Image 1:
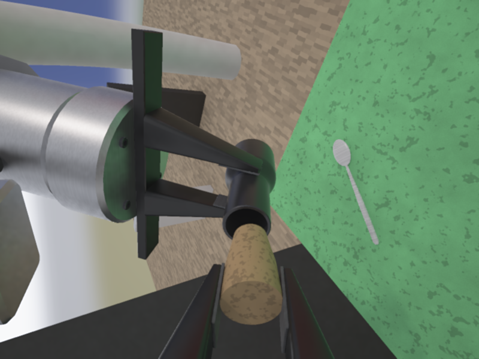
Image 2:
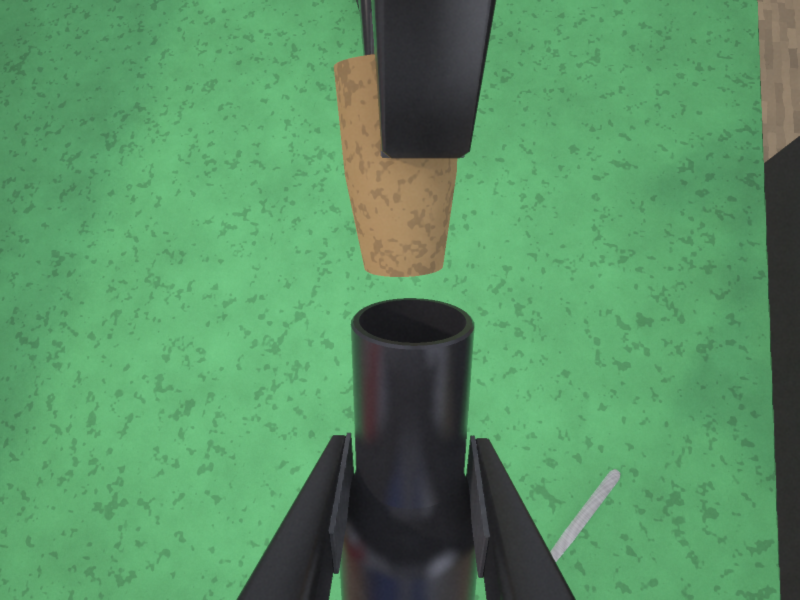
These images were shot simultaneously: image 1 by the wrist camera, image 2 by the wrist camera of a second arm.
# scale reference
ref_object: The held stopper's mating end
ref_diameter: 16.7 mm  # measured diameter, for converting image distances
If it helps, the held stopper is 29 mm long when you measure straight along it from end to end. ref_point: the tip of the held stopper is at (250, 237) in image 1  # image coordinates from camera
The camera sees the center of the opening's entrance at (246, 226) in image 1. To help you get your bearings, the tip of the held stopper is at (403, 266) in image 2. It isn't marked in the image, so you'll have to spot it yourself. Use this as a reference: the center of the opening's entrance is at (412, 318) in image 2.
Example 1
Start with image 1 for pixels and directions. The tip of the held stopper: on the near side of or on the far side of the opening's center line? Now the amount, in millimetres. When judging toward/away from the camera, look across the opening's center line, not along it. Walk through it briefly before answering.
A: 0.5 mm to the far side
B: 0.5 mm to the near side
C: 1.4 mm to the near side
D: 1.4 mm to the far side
Image 1: tip at (250, 237), opening at (246, 226)
Image 2: tip at (403, 266), opening at (412, 318)
Let g be the gap along the axis, d the offset away from image 1's camera, and s the offset to the right in image 1
s ≈ 1.8 mm
In image 1 it looks 4.1 mm out along the axis: 0.62 g + 0.78 d - 0.01 s = 4.1
In image 2 it looks 8.4 mm out along the axis: 0.92 g + 0.05 d + 0.39 s = 8.4
Solving: g = 8.4 mm, d = -1.4 mm
So: C
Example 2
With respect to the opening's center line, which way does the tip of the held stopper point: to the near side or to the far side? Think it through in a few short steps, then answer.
If it were straight, the held stopper would be seen about 41° from end-on
It's seen about 39° from end-on
Its back end leans 41 - 39 = 2° to the near side, so its tip points to the far side
So: Far side
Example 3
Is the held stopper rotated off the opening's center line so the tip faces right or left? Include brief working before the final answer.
Tip at (250, 237)
20 mm back along its center line: (251, 279)
If it were straight, that would be at (247, 280)
The difference has a component of 3.1 px right
At about 3.23 px/mm, that's 3.1 / 3.23 = 1.0 mm
Its back end leans asin(1.0 / 20) = 3° that way, so its tip points left
So: Left
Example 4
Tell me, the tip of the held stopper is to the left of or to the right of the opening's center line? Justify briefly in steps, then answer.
Tip at (250, 237), opening at (246, 226)
Gap along the axis ≈ 8.4 mm
Pushed straight in, it lands at (251, 223)
Its miss has a component of 4.4 px right
Scale that way ≈ 2.46 px/mm
Offset = 4.4 / 2.46 = 1.8 mm
So: Right
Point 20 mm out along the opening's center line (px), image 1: (243, 262)
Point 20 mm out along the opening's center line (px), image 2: (414, 194)
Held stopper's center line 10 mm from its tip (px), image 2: (401, 203)
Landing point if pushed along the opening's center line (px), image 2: (403, 315)
